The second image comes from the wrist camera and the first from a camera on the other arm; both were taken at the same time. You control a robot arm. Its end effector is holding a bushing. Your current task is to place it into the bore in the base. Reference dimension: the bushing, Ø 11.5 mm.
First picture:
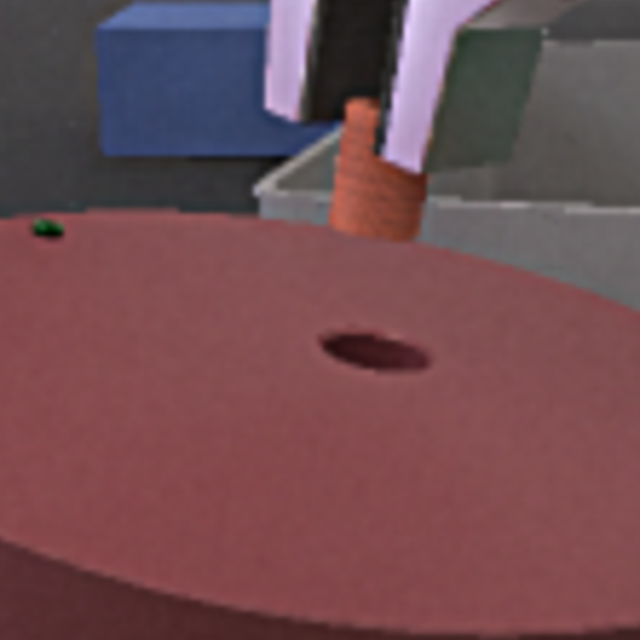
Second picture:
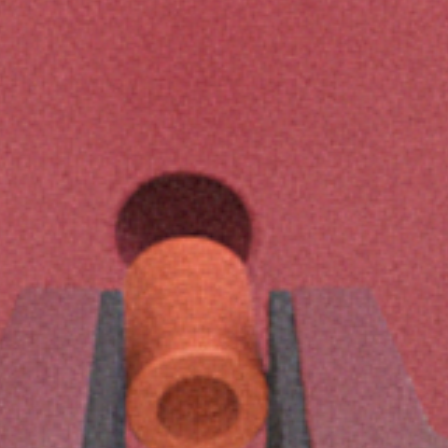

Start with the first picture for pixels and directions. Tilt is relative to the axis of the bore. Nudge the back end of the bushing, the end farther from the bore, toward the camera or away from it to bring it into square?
Toward the camera

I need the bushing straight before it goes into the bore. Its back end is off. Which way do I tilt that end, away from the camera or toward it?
Toward the camera.

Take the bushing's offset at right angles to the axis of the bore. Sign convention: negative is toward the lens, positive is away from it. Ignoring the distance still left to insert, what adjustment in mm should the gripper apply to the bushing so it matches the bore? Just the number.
3

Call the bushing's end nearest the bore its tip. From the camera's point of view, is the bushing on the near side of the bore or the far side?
The near side.

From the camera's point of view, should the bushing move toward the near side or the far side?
Toward the far side.

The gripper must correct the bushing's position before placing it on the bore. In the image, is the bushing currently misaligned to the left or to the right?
To the left

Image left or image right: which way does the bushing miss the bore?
Image left

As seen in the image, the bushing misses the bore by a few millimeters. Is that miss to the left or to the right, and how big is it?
To the left, 3 mm
